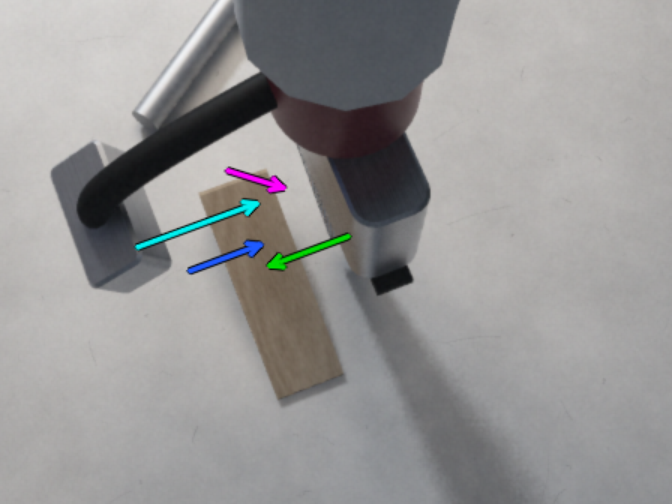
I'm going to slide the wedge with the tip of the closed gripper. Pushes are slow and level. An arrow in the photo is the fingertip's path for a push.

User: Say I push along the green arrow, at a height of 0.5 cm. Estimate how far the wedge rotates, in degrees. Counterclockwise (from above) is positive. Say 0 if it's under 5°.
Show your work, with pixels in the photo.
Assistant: The push goes from (348, 236) to (270, 265).
In the photo, it goes mostly left.
The center of mass is at (262, 262). Projected to the push's height, it's at (263, 267).
The push's line passes through the center of mass.
Pushing left, through the center of mass, slides it with almost no turn.
Answer: 0
